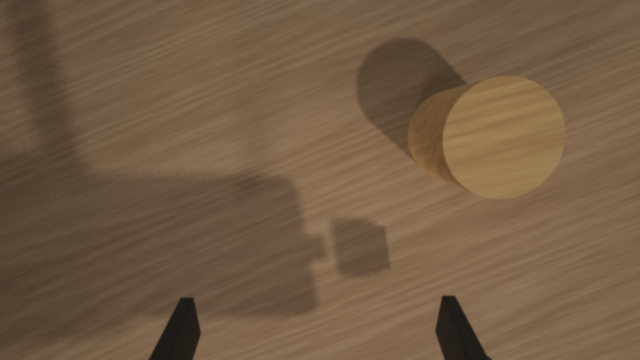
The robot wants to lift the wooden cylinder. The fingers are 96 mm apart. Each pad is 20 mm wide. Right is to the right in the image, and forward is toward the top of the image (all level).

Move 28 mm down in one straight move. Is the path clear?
Yes.

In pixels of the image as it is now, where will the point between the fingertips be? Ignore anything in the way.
(318, 286)

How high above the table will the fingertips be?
12 mm

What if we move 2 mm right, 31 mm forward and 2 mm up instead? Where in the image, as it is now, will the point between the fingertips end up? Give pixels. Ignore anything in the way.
(322, 240)

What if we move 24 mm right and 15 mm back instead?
(377, 348)
